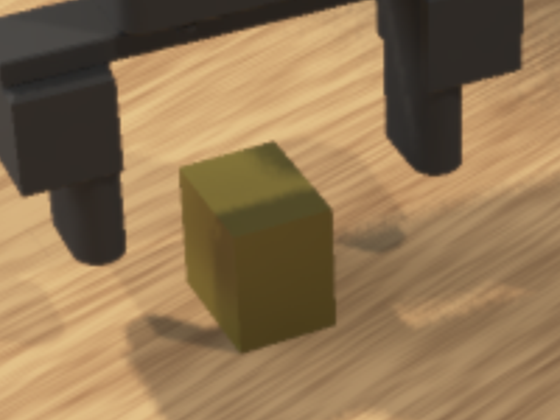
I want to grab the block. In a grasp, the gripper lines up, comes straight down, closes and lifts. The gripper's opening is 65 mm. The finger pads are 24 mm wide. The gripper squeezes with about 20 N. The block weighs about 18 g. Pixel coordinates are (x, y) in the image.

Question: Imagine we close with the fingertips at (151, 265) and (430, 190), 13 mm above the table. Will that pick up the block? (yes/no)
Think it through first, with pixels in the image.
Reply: Way in: clear.
The fingers overlap it by 17 mm from their tips.
Width at the pads: 23 mm
Once gripped, the pads press on it head-on.
Weight: about 18 g
Center of mass: (257, 246), 7 mm horizontally from the middle of where it's gripped
The pads can hold that.
Answer: yes
